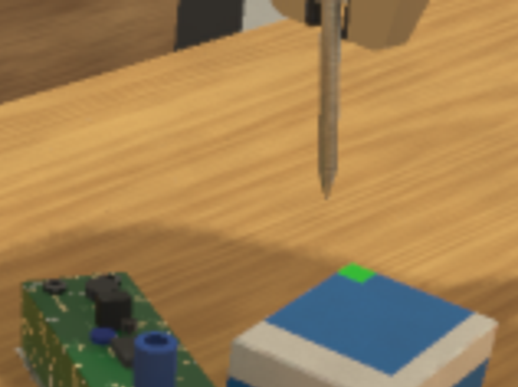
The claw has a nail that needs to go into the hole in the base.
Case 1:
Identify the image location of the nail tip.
(326, 199)

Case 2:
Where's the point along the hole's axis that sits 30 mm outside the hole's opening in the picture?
(166, 163)

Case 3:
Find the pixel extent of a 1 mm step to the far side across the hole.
2.6

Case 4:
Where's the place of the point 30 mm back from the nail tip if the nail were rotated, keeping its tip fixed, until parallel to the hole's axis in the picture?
(351, 5)

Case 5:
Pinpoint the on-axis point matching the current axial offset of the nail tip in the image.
(163, 216)

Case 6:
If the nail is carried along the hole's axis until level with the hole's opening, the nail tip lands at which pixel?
(310, 320)

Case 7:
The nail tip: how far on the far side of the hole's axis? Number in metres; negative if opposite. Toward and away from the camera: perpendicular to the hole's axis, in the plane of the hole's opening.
0.0129

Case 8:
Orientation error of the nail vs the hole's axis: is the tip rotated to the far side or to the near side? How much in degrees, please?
far side, 3°

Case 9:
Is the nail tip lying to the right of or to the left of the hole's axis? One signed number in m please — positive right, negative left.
0.0266

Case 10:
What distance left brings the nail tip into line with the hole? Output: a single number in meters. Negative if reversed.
0.0266
